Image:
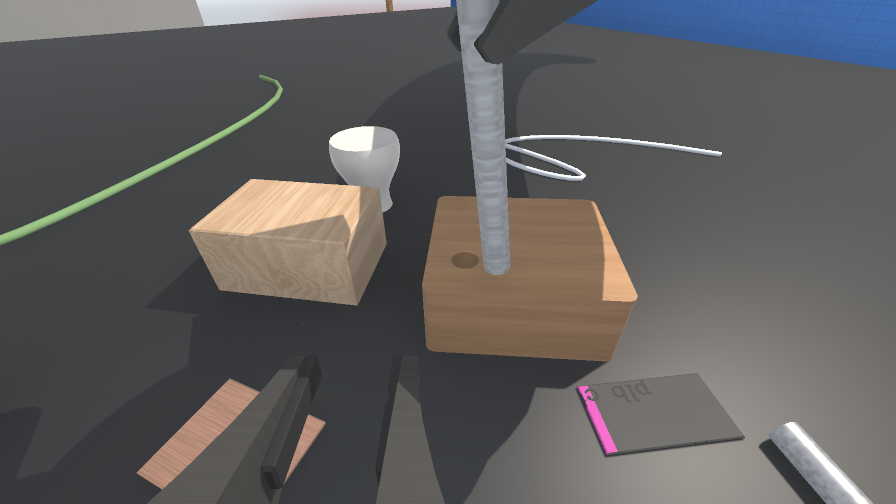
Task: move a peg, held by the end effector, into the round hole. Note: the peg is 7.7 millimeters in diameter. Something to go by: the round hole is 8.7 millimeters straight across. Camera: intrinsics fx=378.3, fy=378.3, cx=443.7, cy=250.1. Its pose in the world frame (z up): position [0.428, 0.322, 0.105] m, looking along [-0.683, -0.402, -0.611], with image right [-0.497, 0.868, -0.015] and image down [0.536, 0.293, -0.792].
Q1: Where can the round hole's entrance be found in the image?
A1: (465, 259)
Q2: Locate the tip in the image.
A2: (497, 265)
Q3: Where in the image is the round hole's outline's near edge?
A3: (464, 267)
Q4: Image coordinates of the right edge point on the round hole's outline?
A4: (478, 259)
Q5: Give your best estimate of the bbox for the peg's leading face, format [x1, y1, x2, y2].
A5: [483, 256, 510, 274]
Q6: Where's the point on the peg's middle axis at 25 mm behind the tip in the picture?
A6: (491, 194)
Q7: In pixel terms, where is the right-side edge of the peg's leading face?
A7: (510, 265)
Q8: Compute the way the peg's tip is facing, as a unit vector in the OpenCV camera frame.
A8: [0.14, 0.74, 0.65]
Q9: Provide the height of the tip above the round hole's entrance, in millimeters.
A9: 5.9 mm
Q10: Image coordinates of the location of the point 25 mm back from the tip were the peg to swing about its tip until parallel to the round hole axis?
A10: (503, 190)
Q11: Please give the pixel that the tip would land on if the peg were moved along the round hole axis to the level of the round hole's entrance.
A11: (495, 280)
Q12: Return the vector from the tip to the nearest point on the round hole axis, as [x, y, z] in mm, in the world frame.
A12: [-4.7, -12.9, 0.0]
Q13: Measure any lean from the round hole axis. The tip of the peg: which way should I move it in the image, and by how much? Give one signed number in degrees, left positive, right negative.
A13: 7°
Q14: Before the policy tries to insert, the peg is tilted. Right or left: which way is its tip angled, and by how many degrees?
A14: Right, 7 degrees
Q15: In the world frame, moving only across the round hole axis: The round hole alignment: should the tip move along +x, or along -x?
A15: -x
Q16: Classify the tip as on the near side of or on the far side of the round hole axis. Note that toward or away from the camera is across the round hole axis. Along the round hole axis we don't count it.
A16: Near side
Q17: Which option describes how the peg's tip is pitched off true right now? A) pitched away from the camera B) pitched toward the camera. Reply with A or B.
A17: A
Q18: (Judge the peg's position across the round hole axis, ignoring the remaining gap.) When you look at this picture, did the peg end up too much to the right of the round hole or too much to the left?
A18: right
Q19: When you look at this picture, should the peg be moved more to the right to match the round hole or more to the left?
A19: left
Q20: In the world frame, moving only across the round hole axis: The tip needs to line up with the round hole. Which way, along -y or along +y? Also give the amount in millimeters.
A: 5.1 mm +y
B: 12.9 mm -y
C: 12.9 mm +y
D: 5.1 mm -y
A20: B
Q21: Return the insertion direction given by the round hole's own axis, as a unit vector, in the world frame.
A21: [0.00, 0.00, -1.00]
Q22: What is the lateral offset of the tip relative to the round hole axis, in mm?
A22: 13.7 mm
